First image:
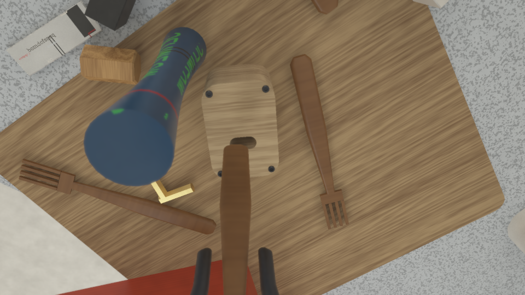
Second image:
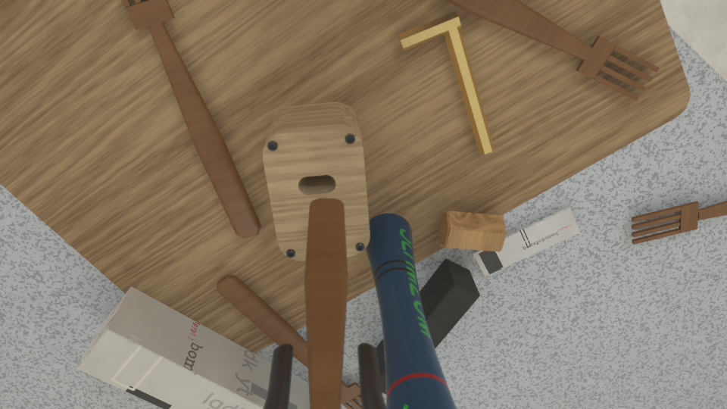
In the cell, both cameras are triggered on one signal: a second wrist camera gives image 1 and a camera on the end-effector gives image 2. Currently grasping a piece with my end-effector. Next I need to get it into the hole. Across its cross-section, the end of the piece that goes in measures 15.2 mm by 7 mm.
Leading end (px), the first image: [236, 147]
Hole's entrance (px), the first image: [243, 143]
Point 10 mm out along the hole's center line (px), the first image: [243, 150]
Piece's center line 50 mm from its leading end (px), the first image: [235, 194]
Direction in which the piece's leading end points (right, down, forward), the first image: [-0.06, -0.47, 0.88]
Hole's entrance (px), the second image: [317, 184]
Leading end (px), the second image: [326, 202]
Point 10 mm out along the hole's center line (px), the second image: [316, 194]
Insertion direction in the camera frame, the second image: [-0.06, -0.47, 0.88]
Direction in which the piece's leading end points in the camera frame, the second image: [-0.06, -0.47, 0.88]
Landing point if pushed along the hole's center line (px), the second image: [327, 190]
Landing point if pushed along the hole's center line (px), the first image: [236, 139]
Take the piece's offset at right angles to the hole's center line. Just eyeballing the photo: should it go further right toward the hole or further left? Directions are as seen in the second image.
It should go further left.
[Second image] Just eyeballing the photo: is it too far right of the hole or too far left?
It's too far right.
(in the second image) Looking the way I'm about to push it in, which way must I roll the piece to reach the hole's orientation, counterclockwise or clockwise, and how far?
Counterclockwise, 6°.
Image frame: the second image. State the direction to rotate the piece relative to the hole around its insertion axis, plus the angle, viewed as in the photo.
counterclockwise, 6°
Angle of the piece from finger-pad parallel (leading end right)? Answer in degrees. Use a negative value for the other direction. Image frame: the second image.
0
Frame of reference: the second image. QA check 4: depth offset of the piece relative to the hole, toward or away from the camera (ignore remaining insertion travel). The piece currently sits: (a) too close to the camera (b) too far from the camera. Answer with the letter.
b
